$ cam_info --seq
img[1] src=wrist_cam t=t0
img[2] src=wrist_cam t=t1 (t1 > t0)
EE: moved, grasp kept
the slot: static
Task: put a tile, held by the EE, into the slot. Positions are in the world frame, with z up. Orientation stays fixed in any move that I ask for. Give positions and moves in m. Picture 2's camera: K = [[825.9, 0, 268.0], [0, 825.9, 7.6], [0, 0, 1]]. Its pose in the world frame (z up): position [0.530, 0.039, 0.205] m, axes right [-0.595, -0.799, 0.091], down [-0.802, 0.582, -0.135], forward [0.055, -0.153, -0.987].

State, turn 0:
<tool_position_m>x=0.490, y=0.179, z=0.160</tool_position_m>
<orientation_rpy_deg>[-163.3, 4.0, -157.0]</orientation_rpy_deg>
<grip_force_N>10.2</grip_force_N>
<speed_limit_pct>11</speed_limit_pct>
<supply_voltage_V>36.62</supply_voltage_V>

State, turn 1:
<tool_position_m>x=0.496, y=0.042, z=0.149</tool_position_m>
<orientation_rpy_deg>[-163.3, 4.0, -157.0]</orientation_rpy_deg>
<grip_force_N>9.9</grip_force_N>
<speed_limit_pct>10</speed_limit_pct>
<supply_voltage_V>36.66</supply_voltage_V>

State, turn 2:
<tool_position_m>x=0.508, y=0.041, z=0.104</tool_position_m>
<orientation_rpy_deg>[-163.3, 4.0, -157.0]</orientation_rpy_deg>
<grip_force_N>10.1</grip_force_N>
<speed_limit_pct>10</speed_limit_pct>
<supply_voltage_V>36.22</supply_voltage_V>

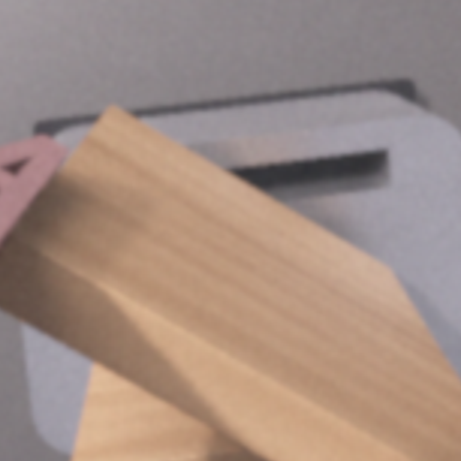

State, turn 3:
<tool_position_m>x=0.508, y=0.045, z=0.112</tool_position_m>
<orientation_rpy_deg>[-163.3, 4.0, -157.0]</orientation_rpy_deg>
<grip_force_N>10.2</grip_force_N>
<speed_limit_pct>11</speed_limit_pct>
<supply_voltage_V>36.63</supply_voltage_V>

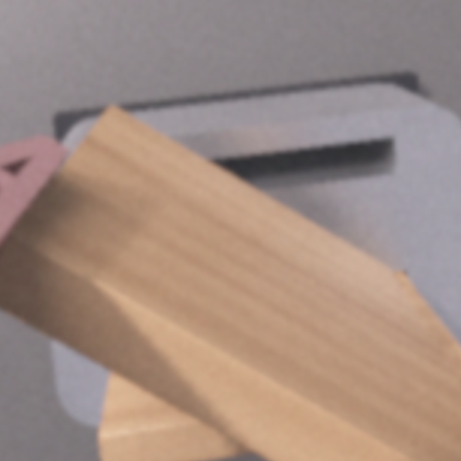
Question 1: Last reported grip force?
10.2 N
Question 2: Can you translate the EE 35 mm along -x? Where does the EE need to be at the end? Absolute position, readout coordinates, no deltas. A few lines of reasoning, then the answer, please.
Now at x=0.508, y=0.045, z=0.112
Move by x=-0.035, y=0.000, z=0.000
x: 0.508 - 0.035 = 0.473
y: 0.045 + 0.000 = 0.045
z: 0.112 + 0.000 = 0.112
=> x=0.473, y=0.045, z=0.112
